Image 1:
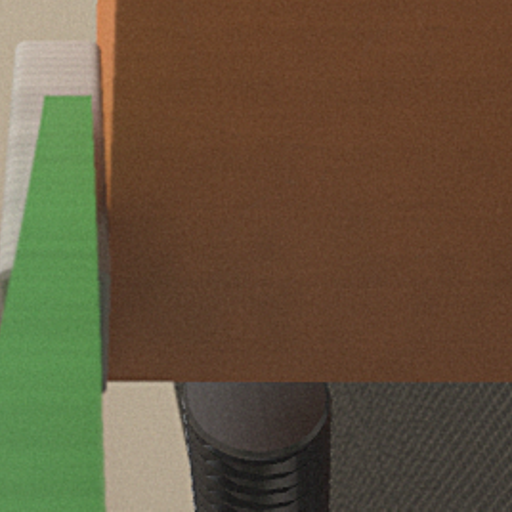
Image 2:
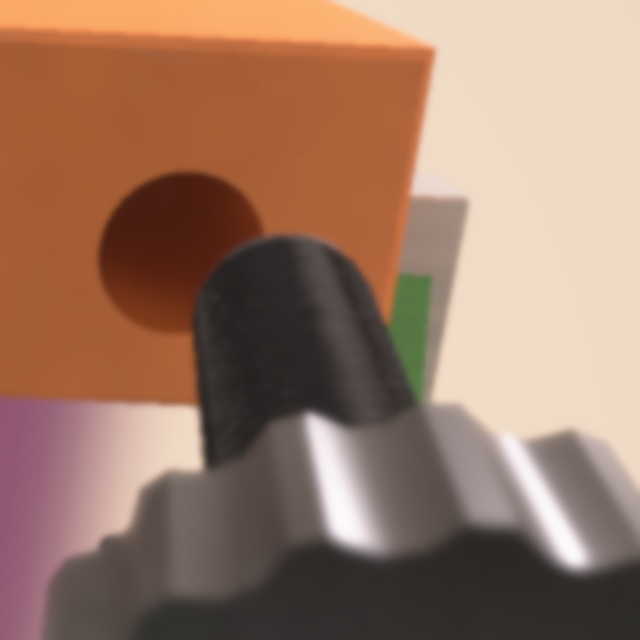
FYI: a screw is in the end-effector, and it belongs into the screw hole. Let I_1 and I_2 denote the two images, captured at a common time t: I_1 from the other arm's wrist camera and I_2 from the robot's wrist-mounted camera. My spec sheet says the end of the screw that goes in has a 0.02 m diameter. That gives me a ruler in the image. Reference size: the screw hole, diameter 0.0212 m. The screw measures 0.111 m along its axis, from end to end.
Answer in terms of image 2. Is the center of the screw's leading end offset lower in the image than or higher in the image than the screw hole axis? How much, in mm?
0.1 mm higher
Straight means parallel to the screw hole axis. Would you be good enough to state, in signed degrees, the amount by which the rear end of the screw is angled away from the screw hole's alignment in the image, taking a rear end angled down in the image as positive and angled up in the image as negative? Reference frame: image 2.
+2°
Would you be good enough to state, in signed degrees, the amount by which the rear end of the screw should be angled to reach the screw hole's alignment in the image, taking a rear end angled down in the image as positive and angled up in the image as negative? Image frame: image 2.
-2°
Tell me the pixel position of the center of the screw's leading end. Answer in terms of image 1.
(255, 391)
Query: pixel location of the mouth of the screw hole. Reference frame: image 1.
(340, 239)
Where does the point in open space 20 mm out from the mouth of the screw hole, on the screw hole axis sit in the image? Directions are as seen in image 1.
(316, 350)
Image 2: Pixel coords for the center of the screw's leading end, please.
(281, 316)
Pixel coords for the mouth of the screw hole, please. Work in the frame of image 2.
(181, 254)
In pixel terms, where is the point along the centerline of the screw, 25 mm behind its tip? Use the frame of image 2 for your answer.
(298, 391)
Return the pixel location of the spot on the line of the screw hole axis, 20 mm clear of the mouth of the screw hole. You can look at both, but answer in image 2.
(206, 295)
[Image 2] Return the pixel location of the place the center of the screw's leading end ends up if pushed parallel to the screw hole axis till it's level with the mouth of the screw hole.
(235, 253)
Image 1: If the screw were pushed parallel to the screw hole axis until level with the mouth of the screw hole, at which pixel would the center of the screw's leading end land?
(281, 236)
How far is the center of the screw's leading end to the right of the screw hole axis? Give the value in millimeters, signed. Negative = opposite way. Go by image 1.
-6.6
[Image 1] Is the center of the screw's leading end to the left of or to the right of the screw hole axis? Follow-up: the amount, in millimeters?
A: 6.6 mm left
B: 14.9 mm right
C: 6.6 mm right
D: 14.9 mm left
A
